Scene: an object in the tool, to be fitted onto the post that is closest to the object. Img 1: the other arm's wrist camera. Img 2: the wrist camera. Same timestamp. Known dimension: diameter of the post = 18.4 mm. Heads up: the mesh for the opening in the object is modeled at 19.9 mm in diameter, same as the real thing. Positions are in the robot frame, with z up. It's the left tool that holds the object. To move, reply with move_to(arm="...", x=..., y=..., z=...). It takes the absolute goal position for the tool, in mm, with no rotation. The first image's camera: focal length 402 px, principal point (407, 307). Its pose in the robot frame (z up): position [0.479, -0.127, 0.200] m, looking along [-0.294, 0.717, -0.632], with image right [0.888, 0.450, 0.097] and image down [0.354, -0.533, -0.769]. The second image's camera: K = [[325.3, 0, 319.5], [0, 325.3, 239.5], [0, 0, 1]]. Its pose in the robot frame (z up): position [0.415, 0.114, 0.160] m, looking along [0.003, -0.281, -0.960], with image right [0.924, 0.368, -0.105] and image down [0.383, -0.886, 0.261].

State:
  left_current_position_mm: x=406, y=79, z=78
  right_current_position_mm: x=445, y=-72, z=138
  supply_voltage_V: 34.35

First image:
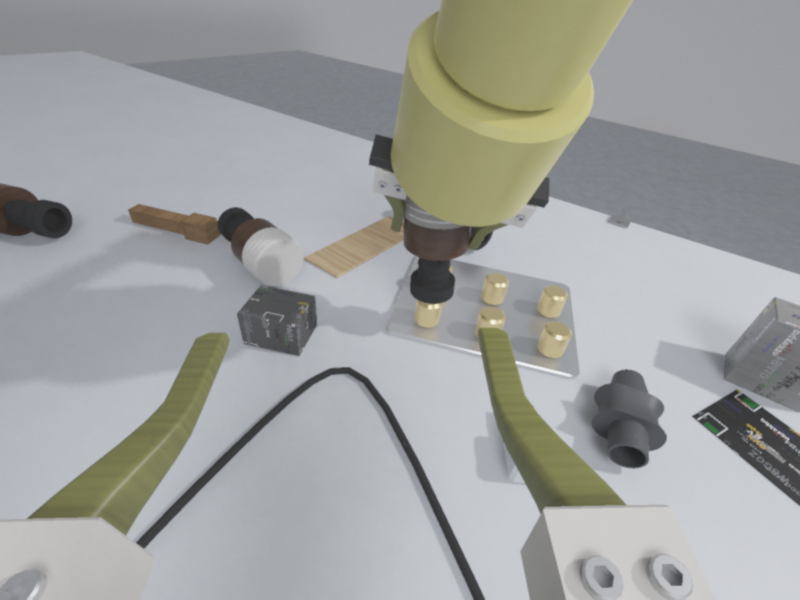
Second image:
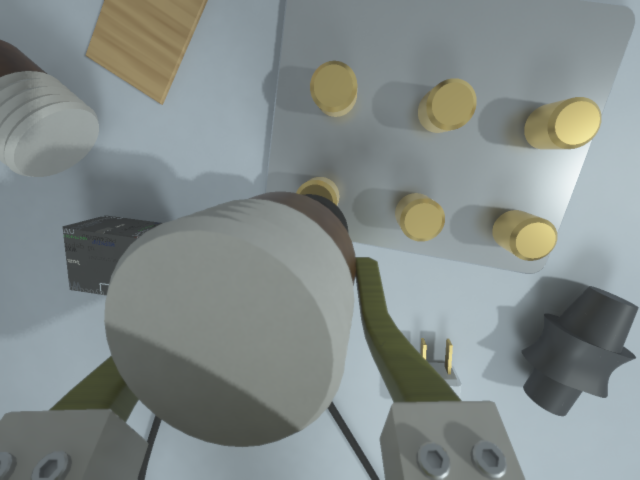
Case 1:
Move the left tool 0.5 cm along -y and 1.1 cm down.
move_to(arm="left", x=406, y=74, z=67)

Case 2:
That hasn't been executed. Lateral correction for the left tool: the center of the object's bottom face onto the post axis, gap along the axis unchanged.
move_to(arm="left", x=403, y=88, z=78)
